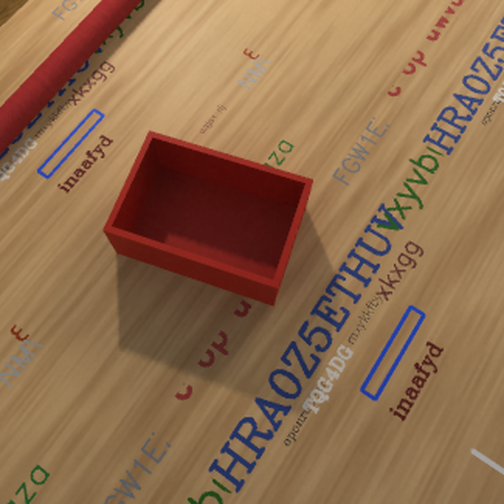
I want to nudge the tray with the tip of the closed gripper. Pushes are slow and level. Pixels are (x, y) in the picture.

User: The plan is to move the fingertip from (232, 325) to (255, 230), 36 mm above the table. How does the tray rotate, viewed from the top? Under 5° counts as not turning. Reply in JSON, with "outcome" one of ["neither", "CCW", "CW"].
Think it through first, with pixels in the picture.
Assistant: In the picture, it goes mostly up.
The center of mass is at (211, 220). Projected to the push's height, it's at (209, 208).
The push's line passes right of the center of mass.
Pushing up, right of the center of mass, turns it counterclockwise.
Answer: {"outcome": "CCW"}
